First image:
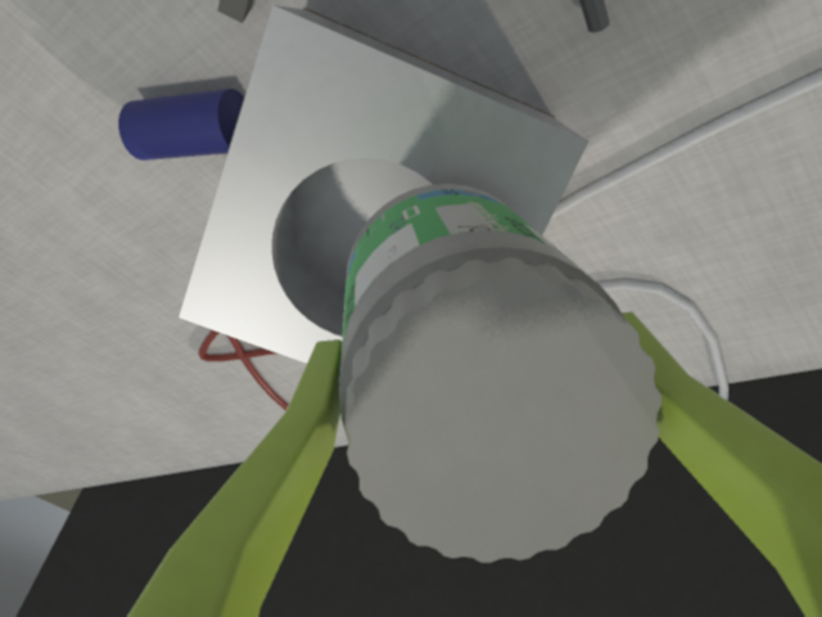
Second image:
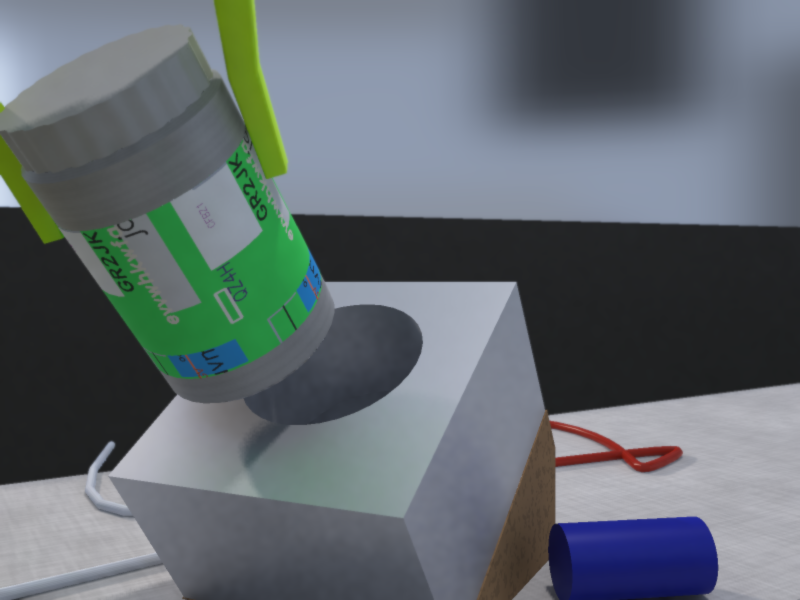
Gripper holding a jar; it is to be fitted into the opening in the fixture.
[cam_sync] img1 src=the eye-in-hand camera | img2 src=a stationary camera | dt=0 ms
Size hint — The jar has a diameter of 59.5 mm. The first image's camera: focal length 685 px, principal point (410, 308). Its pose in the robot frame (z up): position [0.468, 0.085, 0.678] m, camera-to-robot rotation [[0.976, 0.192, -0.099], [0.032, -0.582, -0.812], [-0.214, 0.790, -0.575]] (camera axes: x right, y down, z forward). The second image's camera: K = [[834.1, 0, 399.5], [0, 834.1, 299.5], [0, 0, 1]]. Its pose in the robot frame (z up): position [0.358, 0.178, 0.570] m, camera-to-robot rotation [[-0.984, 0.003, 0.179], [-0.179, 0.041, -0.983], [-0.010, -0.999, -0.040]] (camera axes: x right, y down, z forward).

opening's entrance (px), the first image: (367, 254)
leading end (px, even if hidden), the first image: (442, 279)
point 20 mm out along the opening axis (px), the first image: (362, 275)
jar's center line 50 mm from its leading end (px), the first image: (466, 336)
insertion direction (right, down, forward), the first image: [0.01, -0.38, 0.92]
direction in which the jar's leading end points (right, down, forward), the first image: [-0.07, -0.32, 0.95]
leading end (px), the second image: (252, 340)
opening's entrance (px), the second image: (331, 359)
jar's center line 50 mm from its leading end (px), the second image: (179, 217)
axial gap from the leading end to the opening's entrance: 11 mm
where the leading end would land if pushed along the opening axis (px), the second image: (264, 365)
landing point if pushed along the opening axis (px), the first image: (441, 267)
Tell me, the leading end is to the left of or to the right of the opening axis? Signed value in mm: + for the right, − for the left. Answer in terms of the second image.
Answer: -21
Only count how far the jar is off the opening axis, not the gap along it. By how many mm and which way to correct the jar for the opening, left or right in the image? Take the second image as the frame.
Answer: 21 mm right
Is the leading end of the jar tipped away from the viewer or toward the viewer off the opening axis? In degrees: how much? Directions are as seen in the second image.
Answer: away, 2 deg
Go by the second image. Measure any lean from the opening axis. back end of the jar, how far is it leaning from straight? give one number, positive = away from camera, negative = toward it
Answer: -2°
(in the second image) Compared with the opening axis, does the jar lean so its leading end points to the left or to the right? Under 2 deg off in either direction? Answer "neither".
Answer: right
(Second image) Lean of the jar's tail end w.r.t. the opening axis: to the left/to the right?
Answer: left
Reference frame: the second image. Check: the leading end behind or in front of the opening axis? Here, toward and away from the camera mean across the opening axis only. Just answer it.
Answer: behind
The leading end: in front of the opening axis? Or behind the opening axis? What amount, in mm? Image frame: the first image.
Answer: behind, 3 mm
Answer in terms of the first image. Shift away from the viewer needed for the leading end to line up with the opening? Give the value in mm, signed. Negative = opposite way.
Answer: -3
